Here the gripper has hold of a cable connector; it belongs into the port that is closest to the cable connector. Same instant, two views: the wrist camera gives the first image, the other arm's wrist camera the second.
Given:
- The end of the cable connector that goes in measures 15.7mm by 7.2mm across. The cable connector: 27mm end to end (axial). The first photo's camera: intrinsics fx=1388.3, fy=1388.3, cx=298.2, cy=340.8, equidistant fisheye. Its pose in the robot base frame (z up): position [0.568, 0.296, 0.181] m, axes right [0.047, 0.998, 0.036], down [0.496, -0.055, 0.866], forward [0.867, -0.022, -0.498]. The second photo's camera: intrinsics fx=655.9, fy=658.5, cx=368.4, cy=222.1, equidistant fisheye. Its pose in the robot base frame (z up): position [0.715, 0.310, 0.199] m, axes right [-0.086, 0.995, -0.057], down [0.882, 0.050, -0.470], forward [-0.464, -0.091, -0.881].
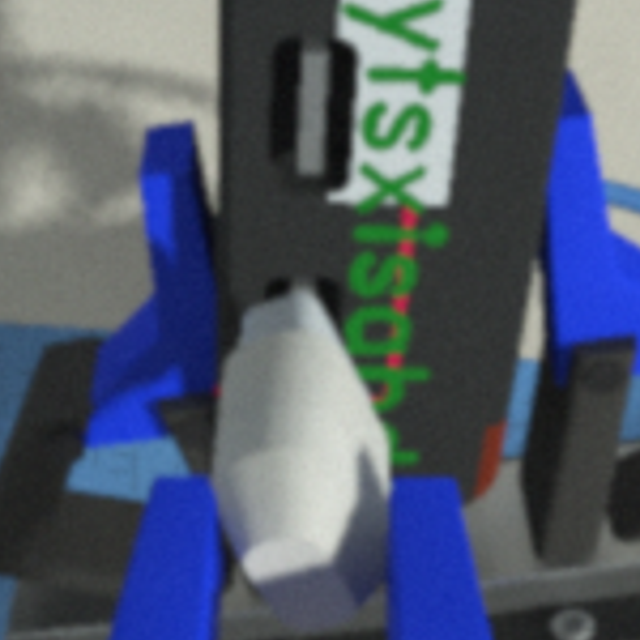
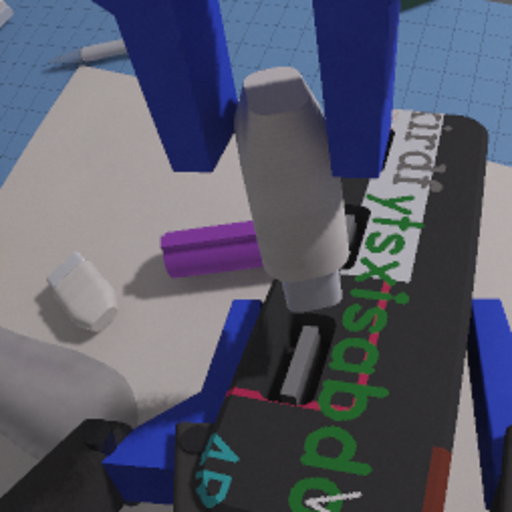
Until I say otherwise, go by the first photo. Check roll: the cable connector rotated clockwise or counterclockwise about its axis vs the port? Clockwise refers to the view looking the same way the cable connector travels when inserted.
Counterclockwise
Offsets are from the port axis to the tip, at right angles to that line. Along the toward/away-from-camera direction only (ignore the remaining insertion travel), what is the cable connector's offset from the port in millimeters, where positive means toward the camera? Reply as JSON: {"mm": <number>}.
{"mm": 6}
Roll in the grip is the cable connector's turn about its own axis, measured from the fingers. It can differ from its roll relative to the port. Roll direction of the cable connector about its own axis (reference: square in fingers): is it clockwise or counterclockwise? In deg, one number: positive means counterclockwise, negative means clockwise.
23
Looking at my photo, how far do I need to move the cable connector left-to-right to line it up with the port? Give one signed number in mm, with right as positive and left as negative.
-1 mm
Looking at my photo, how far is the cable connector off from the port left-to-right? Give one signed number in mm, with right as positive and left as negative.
+1 mm
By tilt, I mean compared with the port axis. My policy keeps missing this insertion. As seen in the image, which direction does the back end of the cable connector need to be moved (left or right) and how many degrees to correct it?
Right, 3 degrees
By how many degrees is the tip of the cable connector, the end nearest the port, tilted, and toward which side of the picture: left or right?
3° to the right
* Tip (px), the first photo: [309, 362]
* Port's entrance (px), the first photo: [301, 342]
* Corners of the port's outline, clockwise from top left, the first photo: [264, 275], [344, 277], [335, 403], [260, 402]
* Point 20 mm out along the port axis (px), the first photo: [305, 480]
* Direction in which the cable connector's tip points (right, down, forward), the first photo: [0.03, -0.62, 0.78]
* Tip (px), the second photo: [306, 269]
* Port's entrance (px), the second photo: [299, 356]
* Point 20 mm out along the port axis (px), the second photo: [283, 252]
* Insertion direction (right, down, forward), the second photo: [0.02, 0.76, 0.65]
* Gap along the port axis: 11 mm
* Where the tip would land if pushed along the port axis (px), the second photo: [312, 322]
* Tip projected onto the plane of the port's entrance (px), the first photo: [306, 291]
